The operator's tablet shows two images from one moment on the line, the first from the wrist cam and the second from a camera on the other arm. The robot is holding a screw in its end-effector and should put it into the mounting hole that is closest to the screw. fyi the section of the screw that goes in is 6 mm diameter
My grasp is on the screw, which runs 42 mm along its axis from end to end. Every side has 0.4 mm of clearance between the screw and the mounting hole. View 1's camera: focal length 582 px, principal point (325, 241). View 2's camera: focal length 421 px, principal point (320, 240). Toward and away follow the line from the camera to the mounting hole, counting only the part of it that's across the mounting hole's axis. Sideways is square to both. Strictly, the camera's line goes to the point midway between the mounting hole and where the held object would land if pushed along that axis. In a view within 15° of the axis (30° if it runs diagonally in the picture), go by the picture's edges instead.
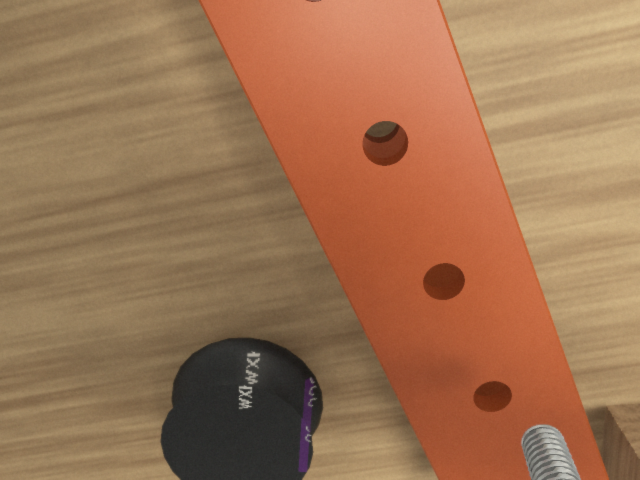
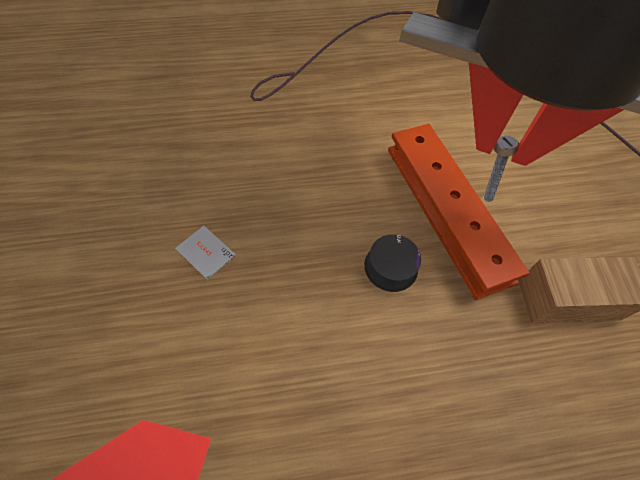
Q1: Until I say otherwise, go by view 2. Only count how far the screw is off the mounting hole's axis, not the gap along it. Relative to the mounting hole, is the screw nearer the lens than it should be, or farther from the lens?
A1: Farther

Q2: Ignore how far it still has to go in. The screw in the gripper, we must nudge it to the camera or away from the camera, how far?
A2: To the camera, 7.2 mm.

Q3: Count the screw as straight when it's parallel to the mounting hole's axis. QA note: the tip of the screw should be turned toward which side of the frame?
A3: Left

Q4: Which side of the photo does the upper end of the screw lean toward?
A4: The left.

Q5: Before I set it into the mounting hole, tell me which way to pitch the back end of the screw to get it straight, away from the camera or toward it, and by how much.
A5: Toward the camera by 3°
